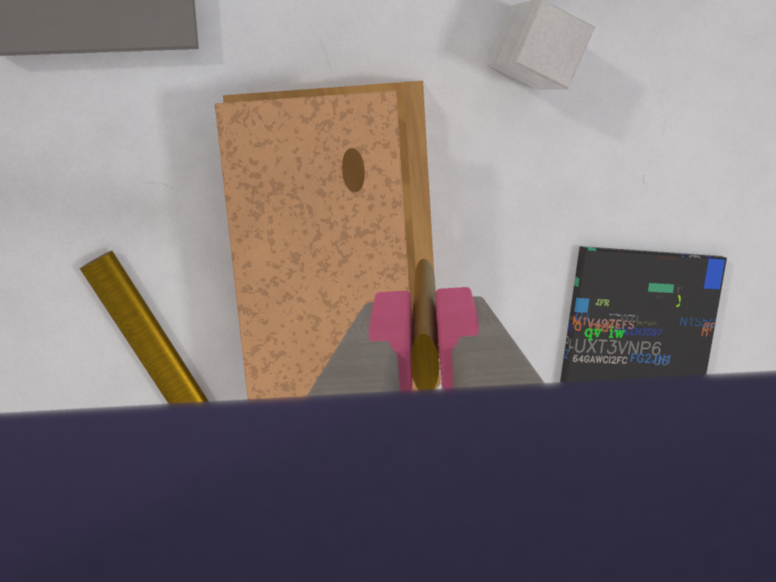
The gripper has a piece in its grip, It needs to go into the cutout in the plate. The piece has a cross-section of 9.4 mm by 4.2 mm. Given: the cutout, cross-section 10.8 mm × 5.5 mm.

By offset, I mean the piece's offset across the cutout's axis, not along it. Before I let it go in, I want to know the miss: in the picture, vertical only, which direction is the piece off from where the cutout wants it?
Down
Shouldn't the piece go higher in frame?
Yes
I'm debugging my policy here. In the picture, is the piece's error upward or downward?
Downward
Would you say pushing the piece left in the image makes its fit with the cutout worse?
No
